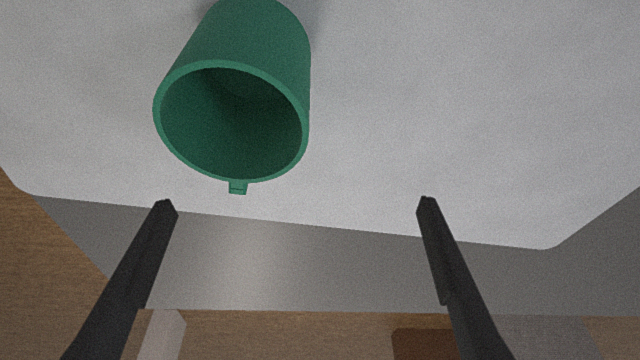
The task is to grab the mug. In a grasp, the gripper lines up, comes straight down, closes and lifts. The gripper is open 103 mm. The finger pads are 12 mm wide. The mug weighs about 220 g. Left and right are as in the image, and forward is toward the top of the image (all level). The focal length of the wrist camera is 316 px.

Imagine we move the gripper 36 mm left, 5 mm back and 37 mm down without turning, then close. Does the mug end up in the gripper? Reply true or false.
false

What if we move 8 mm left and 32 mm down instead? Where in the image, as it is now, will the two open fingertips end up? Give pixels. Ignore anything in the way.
(177, 155) and (386, 152)

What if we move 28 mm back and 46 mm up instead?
(162, 345) and (428, 342)

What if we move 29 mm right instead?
(244, 206) and (486, 203)

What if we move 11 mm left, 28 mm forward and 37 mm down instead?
(154, 101) and (389, 98)
